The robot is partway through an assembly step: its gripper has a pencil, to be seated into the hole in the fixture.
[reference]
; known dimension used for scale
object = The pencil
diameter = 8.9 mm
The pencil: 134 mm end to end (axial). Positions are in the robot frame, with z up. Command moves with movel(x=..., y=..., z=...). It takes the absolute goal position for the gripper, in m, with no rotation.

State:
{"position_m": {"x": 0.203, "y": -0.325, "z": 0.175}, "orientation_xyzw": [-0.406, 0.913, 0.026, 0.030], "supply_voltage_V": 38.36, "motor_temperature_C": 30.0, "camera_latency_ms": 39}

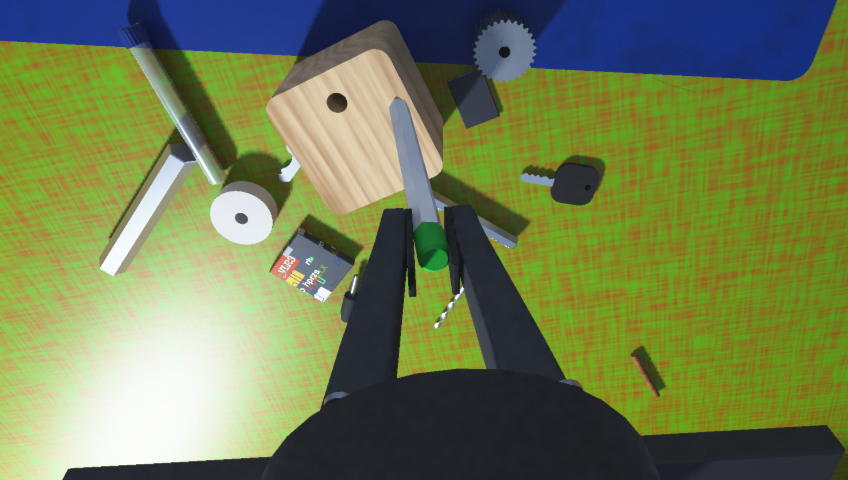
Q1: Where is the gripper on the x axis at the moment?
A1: 0.203 m
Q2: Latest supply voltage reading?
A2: 38.36 V
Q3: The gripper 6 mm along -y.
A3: movel(x=0.203, y=-0.331, z=0.175)
